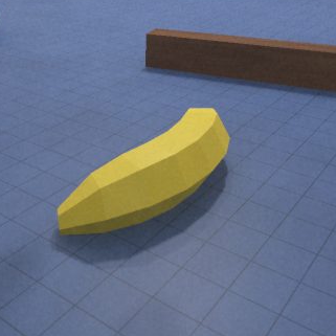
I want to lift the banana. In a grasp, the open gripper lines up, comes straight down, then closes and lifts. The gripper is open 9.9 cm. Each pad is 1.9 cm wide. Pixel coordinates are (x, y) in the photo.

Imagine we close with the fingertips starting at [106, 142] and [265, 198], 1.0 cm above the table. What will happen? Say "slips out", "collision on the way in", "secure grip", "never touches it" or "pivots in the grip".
secure grip
